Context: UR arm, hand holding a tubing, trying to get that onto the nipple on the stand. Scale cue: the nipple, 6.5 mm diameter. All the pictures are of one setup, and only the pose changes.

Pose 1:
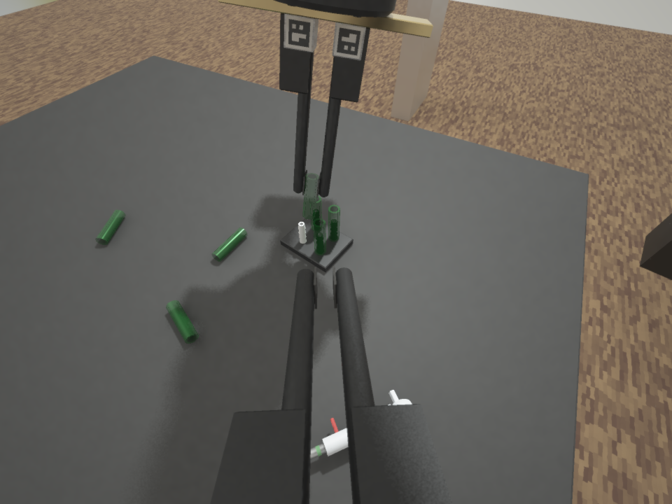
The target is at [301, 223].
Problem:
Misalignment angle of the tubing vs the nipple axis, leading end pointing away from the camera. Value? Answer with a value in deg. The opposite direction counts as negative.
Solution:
-8
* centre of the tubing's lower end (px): [308, 216]
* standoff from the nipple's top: 14 mm

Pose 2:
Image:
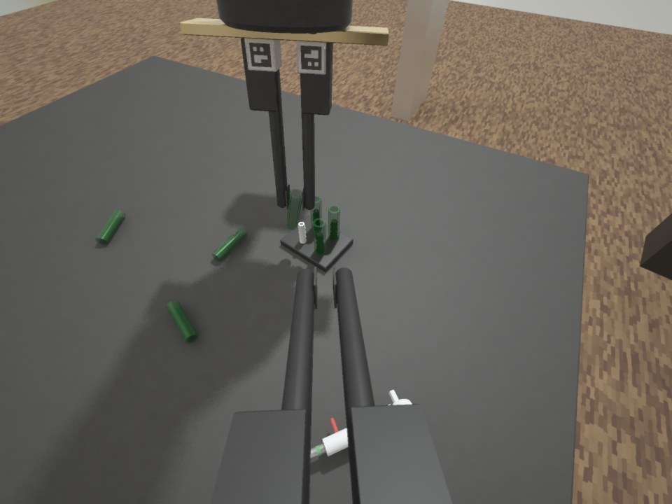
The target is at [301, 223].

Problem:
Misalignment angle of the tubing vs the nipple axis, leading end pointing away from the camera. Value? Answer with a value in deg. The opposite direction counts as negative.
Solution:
3
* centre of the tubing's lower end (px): [292, 225]
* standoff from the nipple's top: 4 mm

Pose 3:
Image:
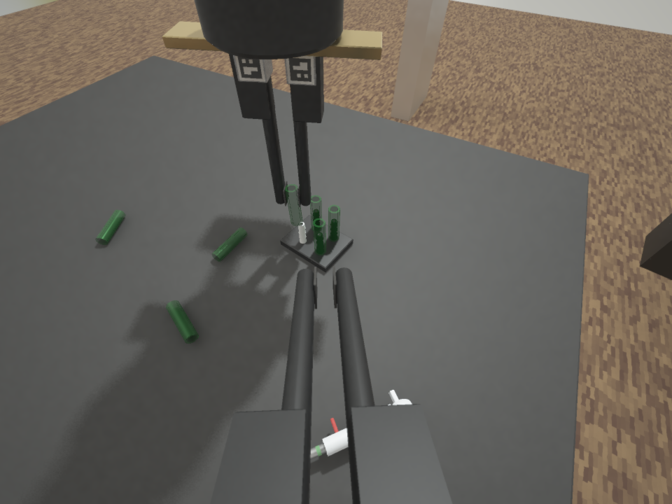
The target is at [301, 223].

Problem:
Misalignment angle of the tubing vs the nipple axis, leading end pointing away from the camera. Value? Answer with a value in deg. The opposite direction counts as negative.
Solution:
-2
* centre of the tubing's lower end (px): [297, 222]
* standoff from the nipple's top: 2 mm
